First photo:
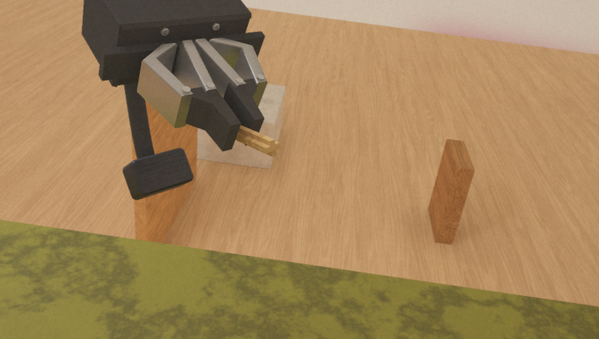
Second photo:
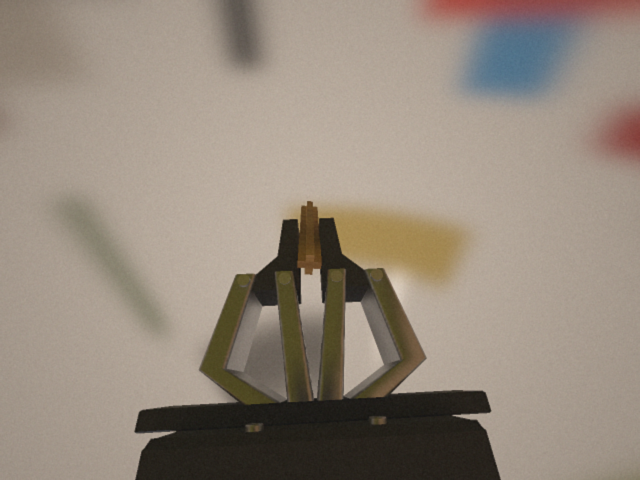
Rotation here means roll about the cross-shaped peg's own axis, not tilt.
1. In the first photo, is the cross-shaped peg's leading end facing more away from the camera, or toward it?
toward
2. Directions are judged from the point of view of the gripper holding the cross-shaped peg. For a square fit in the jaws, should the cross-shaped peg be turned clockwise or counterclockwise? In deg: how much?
counterclockwise, 7°
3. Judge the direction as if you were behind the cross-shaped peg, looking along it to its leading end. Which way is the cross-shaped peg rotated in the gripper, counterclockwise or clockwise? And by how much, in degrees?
clockwise, 7°
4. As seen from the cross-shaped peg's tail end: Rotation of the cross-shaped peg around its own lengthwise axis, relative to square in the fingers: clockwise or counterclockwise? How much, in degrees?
clockwise, 7°
